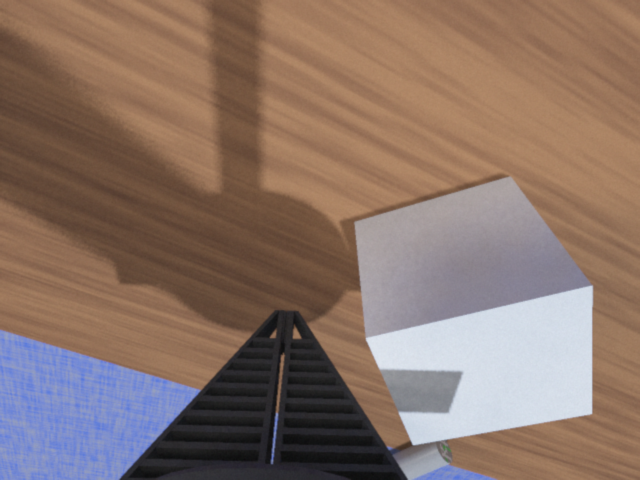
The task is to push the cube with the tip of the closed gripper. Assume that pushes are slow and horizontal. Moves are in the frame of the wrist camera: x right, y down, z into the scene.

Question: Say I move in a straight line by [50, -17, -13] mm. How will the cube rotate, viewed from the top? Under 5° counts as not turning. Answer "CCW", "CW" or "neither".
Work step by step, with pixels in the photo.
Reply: The push goes from [286, 317] to [433, 273].
In the photo, it goes mostly right.
The center of mass is at [462, 309].
The push's line passes above the center of mass.
Pushing right, above the center of mass, turns it clockwise.
Answer: CW

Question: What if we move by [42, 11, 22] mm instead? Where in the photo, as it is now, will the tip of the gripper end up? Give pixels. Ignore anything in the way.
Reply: [391, 333]

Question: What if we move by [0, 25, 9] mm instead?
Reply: [288, 377]

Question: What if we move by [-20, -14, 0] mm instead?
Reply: [230, 277]

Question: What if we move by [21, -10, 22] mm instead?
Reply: [341, 282]
